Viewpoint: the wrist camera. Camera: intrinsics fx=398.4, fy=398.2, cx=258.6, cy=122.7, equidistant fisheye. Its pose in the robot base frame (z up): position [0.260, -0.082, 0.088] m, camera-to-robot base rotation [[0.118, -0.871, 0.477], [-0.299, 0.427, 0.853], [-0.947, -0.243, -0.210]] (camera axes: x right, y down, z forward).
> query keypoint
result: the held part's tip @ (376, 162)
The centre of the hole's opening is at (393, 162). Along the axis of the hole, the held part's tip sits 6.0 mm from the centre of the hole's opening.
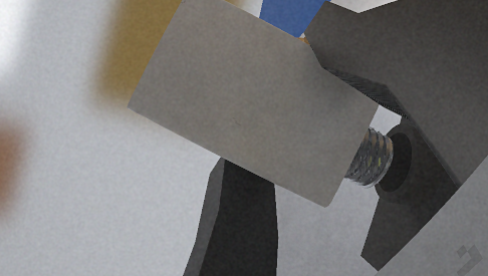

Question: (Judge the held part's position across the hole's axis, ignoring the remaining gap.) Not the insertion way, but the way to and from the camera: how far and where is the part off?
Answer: 0.9 mm too close to the camera
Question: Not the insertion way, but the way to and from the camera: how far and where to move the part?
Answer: 0.9 mm farther from the camera
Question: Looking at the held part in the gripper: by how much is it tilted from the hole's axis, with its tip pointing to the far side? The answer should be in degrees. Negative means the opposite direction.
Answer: 1
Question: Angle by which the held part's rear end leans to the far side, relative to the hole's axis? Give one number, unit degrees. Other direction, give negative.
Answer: -1
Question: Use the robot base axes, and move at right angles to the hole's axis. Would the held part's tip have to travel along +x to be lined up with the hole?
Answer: Yes
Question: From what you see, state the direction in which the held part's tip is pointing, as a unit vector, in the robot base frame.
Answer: [-0.18, 0.11, -0.98]
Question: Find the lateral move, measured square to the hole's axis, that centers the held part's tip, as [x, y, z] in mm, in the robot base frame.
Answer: [1.6, 0.2, 0.0]
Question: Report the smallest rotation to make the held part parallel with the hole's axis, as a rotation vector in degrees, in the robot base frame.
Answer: [-6, -10, 0]
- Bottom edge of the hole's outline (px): (386, 191)
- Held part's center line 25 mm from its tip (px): (299, 122)
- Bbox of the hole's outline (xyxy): [377, 132, 411, 192]
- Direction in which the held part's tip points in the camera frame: [0.87, 0.44, 0.21]
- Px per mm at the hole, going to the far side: 1.9
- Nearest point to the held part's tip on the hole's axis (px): (376, 157)
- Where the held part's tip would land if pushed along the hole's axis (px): (394, 167)
